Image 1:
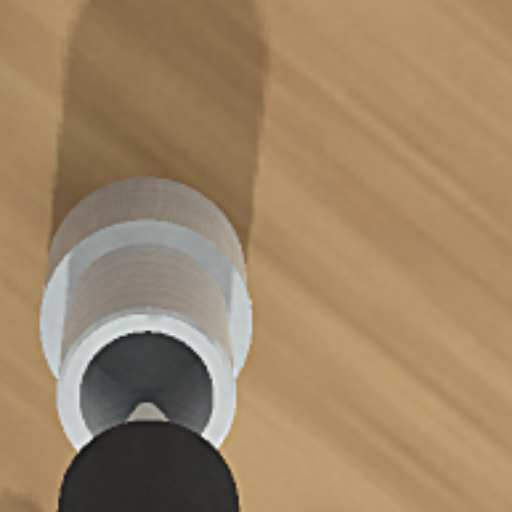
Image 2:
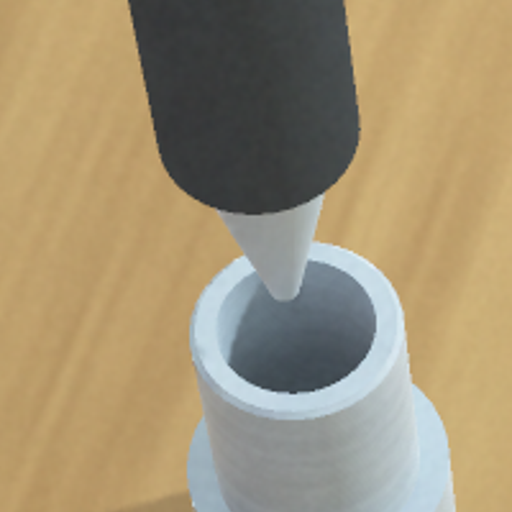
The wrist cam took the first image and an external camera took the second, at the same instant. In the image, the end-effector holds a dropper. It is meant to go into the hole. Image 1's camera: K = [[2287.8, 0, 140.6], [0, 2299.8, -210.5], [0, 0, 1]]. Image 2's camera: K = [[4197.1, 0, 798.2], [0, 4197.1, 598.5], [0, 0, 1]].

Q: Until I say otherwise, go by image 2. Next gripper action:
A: It's lined up and straight, so push it straight in.
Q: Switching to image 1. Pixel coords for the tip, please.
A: (146, 414)
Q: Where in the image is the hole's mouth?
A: (146, 397)
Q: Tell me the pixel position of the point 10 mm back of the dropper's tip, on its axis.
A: (147, 467)
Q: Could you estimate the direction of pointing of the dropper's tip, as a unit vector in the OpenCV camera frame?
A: [0.00, -0.10, 0.99]
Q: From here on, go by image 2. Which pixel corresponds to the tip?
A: (284, 289)
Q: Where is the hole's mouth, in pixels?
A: (296, 326)
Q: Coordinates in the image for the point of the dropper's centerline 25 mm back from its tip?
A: (245, 49)
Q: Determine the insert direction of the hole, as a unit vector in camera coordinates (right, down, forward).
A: [-0.01, 0.50, 0.87]
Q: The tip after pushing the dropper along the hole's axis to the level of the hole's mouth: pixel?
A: (291, 327)
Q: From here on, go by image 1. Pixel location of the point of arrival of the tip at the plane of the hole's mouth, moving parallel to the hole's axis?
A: (146, 392)
